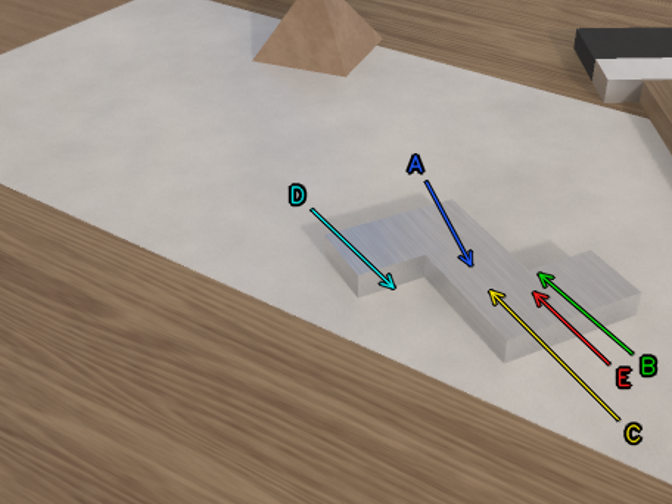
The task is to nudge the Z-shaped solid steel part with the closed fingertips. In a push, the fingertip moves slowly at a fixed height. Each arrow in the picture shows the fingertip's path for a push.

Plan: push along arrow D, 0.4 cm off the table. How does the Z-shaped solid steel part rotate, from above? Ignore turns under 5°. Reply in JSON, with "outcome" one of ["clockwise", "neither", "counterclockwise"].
{"outcome": "counterclockwise"}
